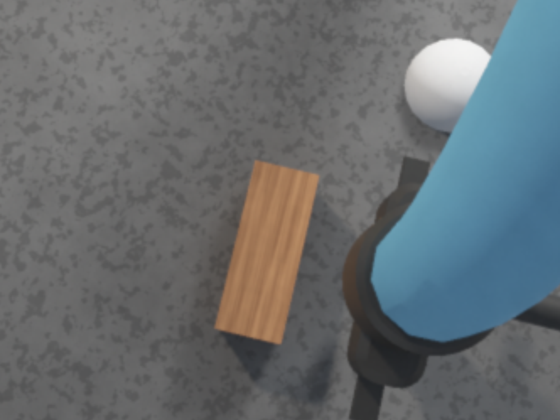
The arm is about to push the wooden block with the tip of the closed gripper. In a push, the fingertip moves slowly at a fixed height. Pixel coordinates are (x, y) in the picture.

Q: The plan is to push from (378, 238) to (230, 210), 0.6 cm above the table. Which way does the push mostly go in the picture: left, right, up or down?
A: left

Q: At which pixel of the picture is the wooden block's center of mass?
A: (266, 254)

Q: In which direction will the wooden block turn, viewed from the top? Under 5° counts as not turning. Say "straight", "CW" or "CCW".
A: CCW
